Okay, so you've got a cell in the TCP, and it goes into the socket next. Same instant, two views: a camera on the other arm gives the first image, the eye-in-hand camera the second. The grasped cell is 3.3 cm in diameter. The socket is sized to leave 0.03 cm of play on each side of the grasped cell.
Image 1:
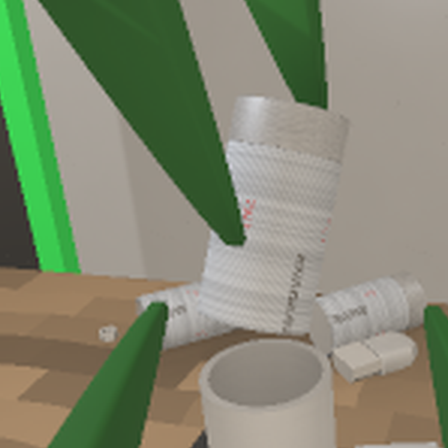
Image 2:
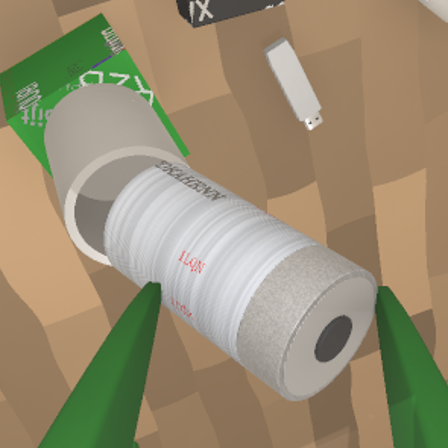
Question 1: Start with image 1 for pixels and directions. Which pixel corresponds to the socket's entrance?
(265, 372)

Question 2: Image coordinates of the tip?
(253, 320)

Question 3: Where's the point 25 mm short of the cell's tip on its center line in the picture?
(269, 235)

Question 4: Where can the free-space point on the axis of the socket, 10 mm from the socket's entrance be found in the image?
(262, 342)

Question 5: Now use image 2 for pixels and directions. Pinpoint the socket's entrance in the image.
(135, 209)

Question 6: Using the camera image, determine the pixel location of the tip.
(155, 220)

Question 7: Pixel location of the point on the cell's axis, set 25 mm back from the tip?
(219, 262)

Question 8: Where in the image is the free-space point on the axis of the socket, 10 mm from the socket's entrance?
(143, 227)

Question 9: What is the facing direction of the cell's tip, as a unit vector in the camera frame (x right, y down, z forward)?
[-0.72, -0.45, 0.53]

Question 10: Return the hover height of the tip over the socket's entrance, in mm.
15 mm

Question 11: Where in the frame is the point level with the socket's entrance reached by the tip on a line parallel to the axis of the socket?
(143, 194)

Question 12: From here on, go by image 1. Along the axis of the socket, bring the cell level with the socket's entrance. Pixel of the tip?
(257, 364)

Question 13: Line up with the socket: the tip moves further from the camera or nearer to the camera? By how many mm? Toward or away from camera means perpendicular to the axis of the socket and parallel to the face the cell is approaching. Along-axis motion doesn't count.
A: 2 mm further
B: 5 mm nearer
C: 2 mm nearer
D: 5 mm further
B

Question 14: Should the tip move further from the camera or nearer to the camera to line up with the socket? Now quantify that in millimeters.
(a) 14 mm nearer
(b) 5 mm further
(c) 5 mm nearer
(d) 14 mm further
c

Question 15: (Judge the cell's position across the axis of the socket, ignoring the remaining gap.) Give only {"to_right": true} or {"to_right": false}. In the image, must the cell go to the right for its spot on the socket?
{"to_right": true}

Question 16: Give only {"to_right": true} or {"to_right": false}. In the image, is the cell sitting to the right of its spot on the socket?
{"to_right": false}

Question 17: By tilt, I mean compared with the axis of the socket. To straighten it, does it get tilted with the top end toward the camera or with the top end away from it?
Top toward

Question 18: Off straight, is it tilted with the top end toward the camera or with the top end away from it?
Top away

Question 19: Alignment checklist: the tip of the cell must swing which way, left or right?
right

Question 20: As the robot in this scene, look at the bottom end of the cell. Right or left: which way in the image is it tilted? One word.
left

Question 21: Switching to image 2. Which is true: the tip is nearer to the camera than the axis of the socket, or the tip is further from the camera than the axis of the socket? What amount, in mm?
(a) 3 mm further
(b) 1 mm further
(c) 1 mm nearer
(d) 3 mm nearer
d

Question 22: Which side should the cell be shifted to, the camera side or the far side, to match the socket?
The far side, 3 mm.
